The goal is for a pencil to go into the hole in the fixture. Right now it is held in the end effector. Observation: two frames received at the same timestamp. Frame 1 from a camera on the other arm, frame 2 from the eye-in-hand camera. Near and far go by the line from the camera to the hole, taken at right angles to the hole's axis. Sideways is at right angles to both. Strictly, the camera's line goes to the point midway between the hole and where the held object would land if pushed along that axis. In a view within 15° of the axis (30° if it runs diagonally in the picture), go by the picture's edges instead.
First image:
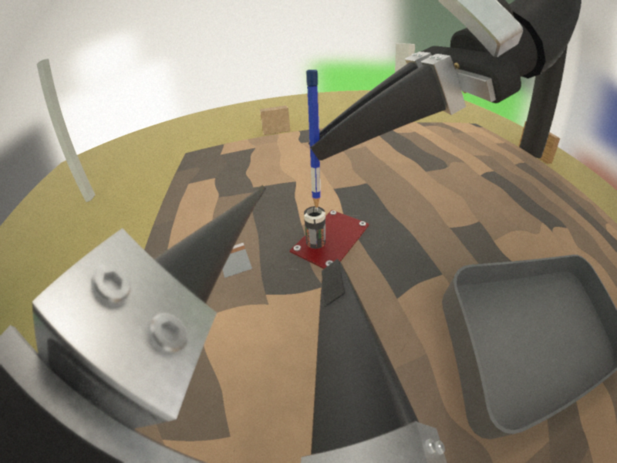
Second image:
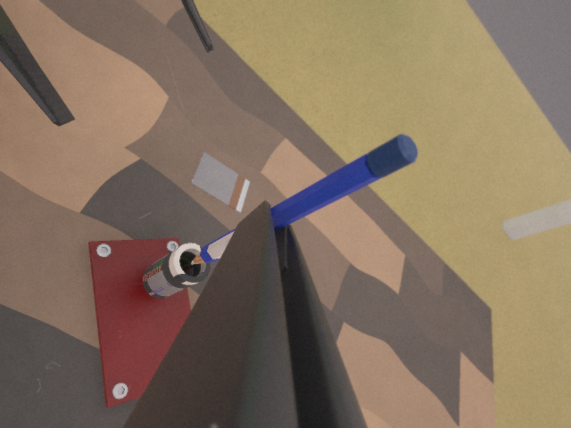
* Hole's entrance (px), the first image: (314, 212)
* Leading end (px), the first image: (316, 210)
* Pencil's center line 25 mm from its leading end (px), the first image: (315, 186)
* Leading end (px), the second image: (191, 263)
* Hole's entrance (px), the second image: (193, 262)
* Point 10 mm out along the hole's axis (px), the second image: (203, 256)
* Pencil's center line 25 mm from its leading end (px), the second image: (219, 248)
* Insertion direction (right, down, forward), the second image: [-0.64, 0.35, 0.69]
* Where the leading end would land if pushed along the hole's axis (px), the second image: (189, 264)
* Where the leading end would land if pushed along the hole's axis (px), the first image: (316, 212)

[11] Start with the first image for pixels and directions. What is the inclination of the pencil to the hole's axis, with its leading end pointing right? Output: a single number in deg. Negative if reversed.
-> -1

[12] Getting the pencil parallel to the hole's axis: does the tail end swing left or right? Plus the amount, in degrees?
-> 1° left

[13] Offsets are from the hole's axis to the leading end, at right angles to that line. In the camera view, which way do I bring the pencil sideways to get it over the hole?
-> To the left

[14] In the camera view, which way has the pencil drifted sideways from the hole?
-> To the right
